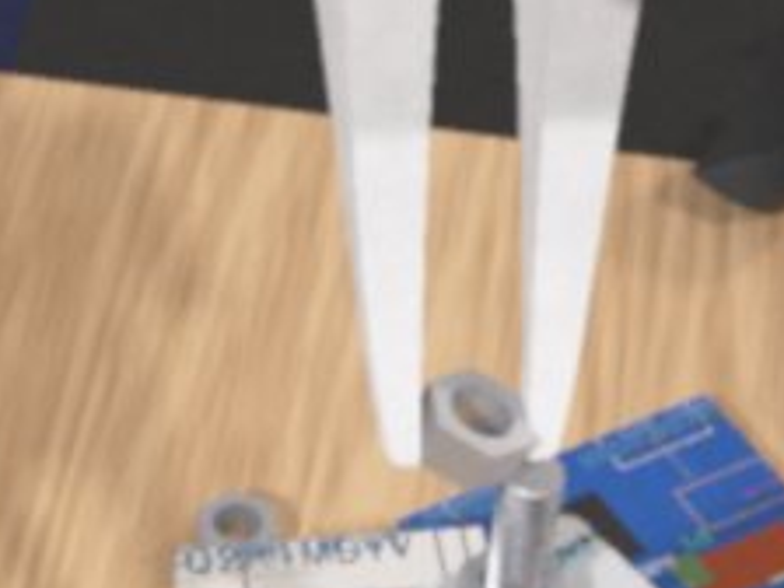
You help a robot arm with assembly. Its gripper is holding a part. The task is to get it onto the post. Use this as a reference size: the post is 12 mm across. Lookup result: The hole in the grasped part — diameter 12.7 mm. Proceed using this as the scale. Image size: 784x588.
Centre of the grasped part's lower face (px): (458, 449)
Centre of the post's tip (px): (534, 472)
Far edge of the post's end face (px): (537, 449)
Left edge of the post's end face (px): (503, 467)
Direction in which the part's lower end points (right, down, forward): [-0.34, 0.56, 0.76]
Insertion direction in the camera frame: [-0.01, 0.58, 0.81]
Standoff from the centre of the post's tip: 0.005 m
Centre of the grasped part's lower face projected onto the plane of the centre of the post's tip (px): (455, 466)

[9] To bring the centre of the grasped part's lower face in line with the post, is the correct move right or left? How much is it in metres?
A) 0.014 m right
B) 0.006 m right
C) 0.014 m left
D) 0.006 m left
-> A

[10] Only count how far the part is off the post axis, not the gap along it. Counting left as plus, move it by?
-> -14 mm

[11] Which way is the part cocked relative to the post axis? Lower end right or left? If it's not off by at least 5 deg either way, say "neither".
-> Left

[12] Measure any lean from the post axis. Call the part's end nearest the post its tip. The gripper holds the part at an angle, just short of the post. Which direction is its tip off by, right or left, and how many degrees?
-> Left, 19 degrees

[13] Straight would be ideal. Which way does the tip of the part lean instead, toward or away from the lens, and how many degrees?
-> Toward the lens, 5°
